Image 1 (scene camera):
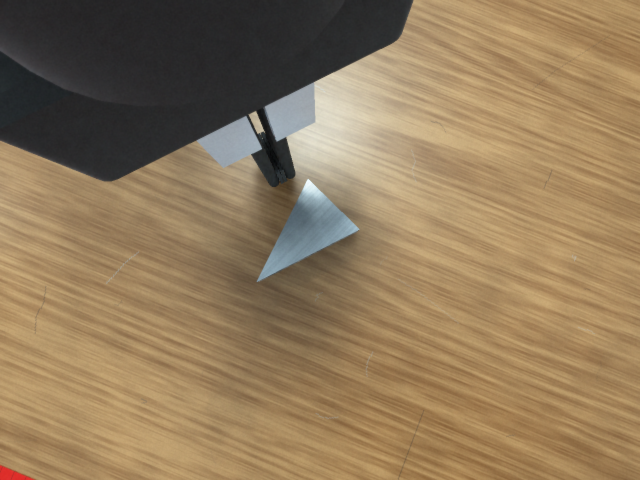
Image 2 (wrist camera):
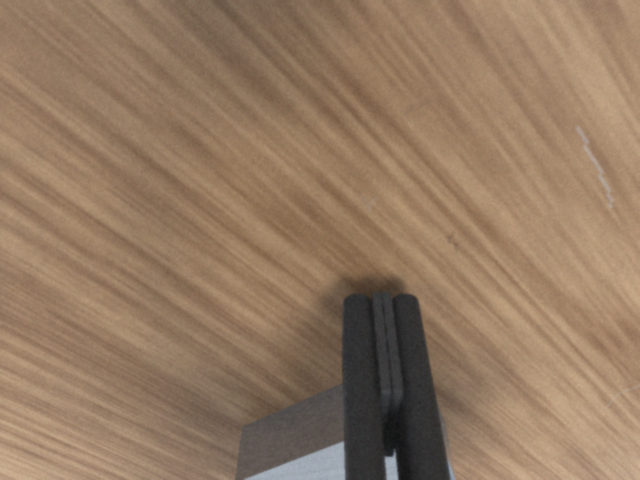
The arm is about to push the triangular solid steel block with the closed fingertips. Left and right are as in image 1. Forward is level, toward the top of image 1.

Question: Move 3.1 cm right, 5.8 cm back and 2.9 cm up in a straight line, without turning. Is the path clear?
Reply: No
